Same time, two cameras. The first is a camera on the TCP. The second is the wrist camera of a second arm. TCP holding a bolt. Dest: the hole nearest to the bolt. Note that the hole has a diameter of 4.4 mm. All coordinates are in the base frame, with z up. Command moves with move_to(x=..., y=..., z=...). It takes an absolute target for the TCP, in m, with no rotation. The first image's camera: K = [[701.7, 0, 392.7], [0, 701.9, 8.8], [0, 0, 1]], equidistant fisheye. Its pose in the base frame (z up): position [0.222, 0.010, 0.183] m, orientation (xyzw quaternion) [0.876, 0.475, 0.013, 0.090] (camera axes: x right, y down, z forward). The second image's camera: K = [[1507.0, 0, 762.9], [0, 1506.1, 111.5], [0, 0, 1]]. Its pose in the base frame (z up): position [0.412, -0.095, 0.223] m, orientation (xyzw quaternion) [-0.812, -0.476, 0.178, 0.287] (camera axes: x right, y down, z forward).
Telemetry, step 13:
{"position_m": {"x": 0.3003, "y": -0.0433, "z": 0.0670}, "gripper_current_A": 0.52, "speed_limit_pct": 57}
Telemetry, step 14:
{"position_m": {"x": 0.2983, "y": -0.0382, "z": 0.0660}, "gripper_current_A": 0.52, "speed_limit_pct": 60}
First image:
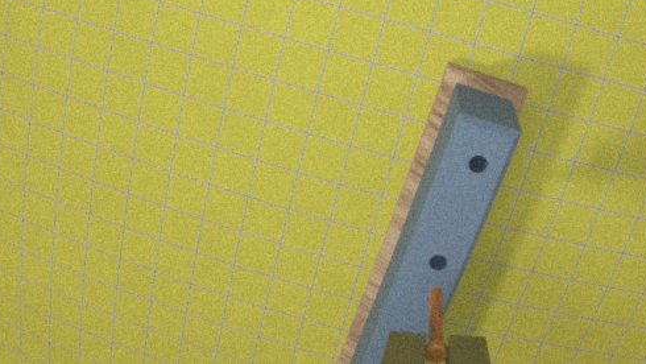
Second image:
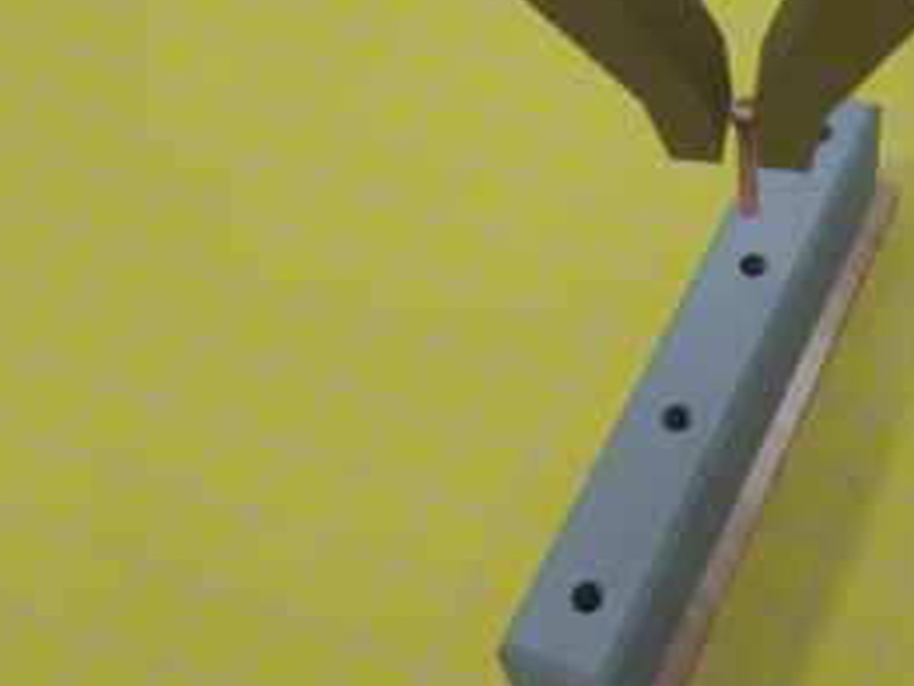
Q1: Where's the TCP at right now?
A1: {"x": 0.2983, "y": -0.0382, "z": 0.0660}
